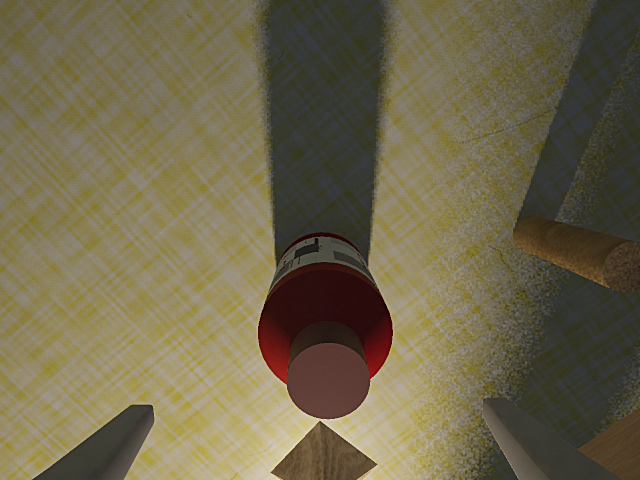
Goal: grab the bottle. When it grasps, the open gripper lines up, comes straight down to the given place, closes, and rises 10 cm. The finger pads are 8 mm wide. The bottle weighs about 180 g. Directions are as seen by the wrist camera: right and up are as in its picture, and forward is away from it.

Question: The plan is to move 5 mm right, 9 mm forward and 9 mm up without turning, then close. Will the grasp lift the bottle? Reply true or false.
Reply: true

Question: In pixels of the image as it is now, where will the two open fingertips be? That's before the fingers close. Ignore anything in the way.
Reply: [179, 377] and [486, 371]

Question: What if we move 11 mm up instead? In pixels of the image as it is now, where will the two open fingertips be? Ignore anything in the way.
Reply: [153, 378] and [482, 372]

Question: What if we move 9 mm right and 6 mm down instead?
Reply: [180, 431] and [508, 424]

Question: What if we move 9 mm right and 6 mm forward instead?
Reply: [187, 405] and [501, 399]

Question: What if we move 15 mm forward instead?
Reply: [171, 395] and [466, 390]

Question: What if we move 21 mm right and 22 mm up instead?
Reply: [218, 345] and [546, 338]

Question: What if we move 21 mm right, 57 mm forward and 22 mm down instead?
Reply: [248, 408] and [477, 404]

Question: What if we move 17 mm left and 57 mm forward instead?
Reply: [167, 360] and [397, 356]
